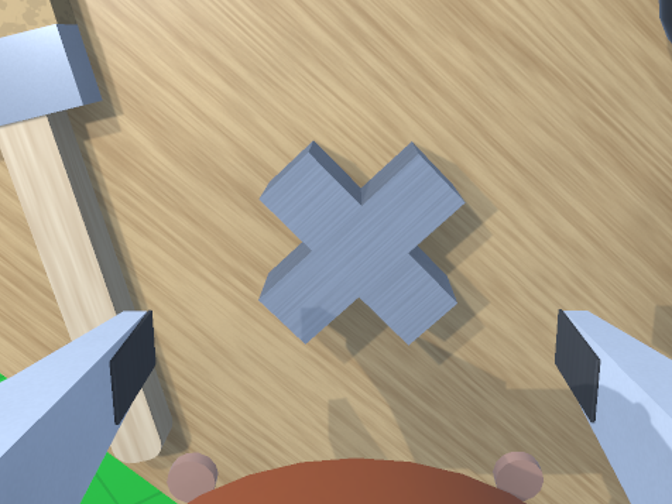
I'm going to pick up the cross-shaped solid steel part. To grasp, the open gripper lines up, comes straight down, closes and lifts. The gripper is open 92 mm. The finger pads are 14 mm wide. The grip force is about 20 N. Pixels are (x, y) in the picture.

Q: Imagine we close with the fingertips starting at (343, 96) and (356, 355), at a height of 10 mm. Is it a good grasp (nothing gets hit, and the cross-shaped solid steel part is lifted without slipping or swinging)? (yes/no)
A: yes
